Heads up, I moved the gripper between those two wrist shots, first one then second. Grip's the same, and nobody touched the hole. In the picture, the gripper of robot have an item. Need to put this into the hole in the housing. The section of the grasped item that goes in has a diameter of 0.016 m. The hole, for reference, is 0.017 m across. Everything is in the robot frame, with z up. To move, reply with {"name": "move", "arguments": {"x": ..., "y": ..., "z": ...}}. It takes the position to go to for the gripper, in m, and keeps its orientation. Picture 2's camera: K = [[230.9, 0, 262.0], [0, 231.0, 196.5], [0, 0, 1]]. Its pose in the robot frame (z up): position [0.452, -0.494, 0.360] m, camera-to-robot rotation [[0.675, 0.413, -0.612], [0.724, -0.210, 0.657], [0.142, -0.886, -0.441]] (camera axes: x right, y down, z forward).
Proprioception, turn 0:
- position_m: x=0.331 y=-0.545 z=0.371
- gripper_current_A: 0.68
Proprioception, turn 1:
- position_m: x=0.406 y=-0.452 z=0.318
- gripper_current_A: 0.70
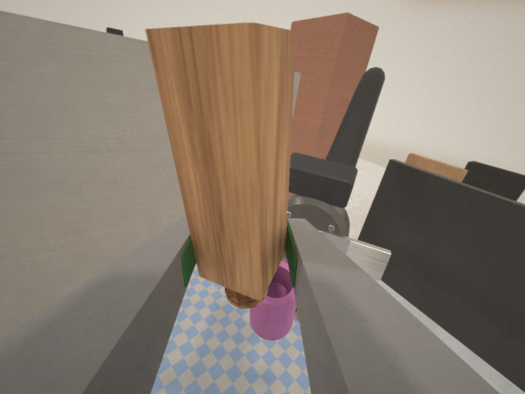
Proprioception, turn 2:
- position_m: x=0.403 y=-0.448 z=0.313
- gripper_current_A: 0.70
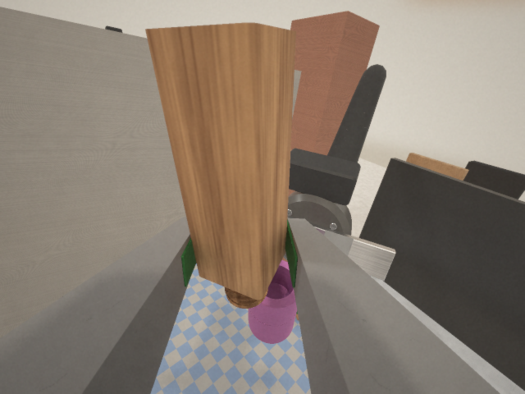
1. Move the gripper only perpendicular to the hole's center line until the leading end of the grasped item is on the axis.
{"name": "move", "arguments": {"x": 0.402, "y": -0.432, "z": 0.317}}
